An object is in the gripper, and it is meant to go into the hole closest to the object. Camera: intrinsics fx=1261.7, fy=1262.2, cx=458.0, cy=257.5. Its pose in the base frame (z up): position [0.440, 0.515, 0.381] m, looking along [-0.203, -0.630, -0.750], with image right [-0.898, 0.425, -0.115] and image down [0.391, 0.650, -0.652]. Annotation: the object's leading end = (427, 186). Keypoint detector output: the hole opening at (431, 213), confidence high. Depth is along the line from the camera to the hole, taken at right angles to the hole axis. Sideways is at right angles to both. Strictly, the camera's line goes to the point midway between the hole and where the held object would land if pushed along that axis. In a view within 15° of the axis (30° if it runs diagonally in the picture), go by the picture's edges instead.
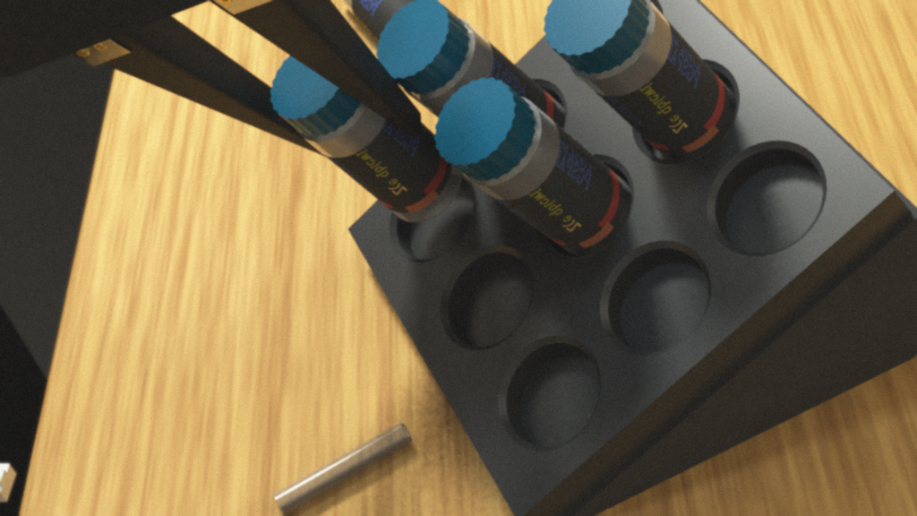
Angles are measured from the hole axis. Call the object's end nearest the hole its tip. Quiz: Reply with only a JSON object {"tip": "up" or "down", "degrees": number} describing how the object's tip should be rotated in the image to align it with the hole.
{"tip": "up", "degrees": 5}

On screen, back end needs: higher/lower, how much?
Lower, 5°

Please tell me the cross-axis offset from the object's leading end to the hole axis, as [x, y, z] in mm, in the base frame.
[6.0, 3.5, -3.7]

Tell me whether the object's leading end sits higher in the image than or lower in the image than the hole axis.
Higher

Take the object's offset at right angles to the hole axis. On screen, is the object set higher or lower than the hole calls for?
higher

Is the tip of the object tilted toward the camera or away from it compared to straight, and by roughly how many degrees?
Away from the camera, 3°

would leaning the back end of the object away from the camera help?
yes

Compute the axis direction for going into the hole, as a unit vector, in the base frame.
[-0.52, 0.00, -0.85]

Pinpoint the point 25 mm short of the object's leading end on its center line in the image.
(393, 155)

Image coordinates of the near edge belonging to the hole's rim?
(459, 233)

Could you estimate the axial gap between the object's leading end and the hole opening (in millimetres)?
8.2

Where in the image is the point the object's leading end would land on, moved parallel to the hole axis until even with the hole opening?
(440, 195)

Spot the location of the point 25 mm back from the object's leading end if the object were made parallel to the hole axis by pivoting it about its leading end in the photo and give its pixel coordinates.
(387, 159)

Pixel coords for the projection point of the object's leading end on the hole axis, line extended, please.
(418, 205)
